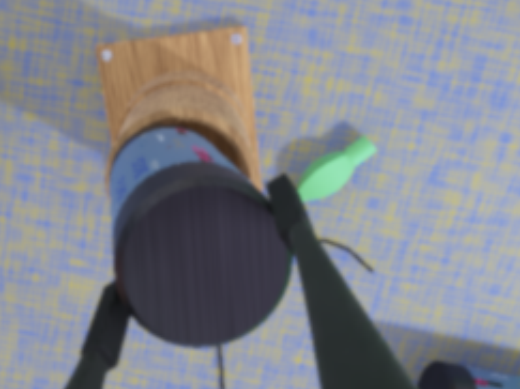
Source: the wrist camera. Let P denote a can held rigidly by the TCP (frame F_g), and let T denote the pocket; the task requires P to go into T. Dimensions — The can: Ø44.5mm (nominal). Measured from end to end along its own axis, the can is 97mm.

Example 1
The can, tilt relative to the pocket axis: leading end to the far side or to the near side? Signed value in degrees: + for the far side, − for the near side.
8

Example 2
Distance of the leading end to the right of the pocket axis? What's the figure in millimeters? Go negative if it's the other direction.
-6.4

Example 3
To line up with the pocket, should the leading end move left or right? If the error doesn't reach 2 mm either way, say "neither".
Right

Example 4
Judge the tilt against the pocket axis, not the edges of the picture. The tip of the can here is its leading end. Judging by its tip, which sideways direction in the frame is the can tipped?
Left

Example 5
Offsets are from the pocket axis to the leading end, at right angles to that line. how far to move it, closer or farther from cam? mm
farther, 2.4 mm
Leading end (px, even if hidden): (165, 178)
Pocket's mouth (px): (181, 182)
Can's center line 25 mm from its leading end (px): (172, 193)
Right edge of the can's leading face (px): (215, 182)
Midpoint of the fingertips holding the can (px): (198, 242)
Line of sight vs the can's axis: 14°
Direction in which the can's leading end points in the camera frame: [-0.12, -0.17, 0.98]
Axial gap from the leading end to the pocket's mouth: 4.2 mm
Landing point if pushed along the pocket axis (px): (165, 174)
